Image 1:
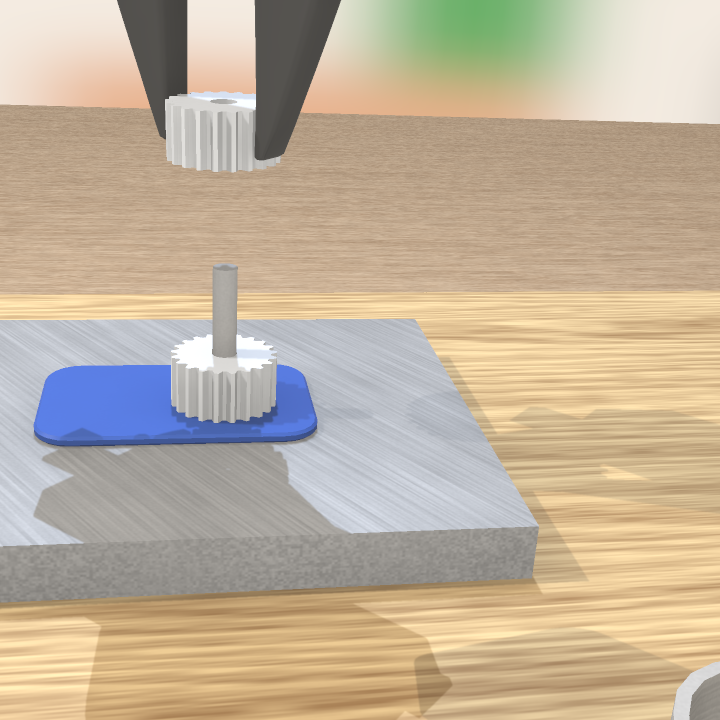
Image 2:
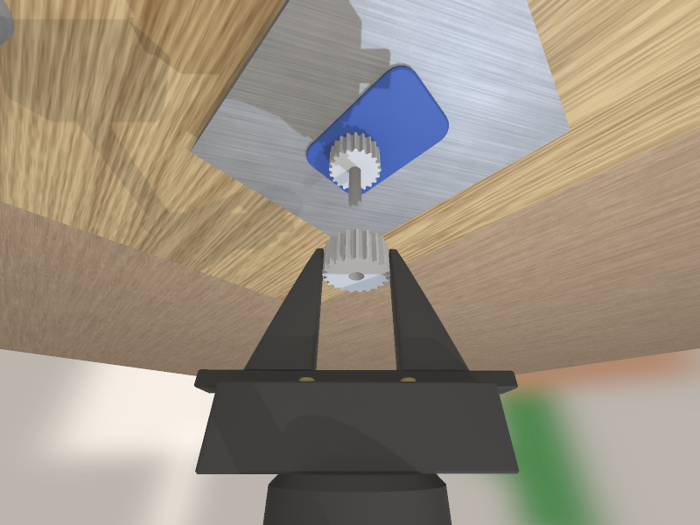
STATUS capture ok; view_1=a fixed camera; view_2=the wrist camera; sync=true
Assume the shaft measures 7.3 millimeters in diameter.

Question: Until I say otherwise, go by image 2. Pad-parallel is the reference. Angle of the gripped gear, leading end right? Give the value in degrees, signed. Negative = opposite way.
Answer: 0

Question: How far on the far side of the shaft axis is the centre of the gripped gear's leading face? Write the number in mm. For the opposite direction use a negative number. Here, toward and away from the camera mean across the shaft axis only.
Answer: -0.4

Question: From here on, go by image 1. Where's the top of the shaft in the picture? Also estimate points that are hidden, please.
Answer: [225, 267]

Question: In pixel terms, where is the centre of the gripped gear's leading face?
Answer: [224, 158]

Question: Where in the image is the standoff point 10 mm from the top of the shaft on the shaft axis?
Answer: [225, 234]

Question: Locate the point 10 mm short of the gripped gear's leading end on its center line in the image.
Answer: [223, 122]

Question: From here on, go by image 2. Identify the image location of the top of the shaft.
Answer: [355, 203]

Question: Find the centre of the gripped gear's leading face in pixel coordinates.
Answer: [356, 249]

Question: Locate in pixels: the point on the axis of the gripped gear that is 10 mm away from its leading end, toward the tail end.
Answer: [356, 266]

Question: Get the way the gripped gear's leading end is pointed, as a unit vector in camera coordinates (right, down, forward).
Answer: [0.00, -0.83, 0.56]

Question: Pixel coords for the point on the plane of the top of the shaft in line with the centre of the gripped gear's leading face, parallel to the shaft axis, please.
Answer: [356, 203]

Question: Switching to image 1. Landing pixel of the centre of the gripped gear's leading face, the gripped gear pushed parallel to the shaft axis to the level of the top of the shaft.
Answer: [223, 266]

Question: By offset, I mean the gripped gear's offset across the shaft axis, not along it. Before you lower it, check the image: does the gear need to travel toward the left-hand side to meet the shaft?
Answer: No

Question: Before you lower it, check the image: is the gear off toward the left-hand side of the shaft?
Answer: Yes
